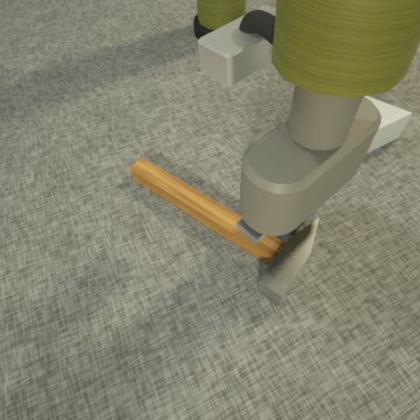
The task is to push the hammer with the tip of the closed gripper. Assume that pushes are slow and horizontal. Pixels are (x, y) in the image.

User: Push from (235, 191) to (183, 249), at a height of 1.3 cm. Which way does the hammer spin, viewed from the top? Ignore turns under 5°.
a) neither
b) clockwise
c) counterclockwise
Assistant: c
